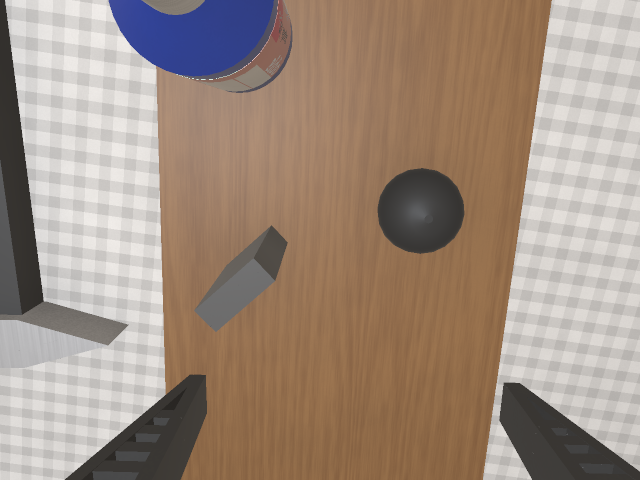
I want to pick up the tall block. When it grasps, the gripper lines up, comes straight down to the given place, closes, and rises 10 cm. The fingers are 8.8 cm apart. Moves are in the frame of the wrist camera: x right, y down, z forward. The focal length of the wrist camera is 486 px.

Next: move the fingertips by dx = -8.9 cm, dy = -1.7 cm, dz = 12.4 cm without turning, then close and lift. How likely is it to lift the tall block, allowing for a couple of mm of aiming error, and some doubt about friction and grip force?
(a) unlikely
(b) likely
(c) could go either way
a

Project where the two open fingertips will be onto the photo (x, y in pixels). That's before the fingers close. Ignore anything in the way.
(98, 292) and (256, 296)
